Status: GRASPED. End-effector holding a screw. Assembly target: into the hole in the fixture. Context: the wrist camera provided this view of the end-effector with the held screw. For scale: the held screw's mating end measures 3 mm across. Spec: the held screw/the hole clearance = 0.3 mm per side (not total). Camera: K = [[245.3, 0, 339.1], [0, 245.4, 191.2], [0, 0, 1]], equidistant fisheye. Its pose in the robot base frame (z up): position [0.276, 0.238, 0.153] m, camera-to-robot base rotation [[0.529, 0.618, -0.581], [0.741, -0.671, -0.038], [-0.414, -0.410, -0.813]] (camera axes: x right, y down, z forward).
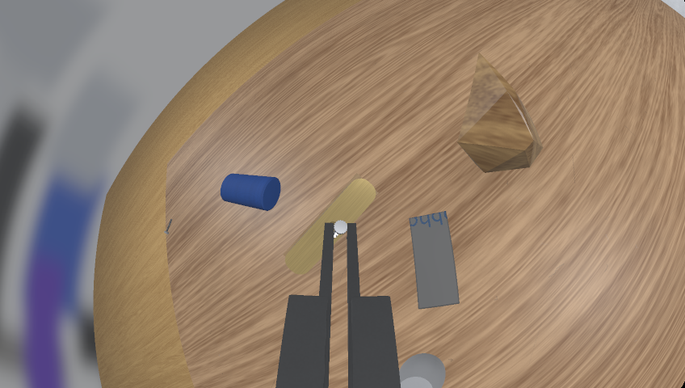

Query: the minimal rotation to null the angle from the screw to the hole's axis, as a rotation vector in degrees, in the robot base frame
[16, 10, -12]

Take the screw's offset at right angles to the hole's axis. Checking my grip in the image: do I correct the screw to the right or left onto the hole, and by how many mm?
Left, 1.1 mm

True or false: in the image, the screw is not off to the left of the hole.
True

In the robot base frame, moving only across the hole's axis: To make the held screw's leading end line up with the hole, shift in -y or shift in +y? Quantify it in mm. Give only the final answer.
2.7 mm +y

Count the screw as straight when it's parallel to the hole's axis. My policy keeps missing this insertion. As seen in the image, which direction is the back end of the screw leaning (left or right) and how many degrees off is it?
Right, 8 degrees

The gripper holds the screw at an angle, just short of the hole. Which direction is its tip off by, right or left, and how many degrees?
Left, 8 degrees

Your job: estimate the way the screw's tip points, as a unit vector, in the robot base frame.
[-0.39, -0.40, -0.83]

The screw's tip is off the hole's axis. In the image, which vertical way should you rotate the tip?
Up

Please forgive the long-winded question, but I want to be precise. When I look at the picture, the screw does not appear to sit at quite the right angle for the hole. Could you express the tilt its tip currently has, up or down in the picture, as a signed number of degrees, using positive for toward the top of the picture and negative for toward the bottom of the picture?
-20°

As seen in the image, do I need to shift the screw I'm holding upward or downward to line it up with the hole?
upward
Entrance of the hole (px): x=332, y=224
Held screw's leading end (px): x=334, y=235
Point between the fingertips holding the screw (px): x=340, y=228
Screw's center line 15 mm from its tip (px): x=338, y=229
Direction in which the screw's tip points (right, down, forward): [-0.16, 0.37, 0.92]
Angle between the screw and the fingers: 57°
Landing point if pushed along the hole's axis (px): x=334, y=232
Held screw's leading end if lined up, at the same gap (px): x=332, y=226
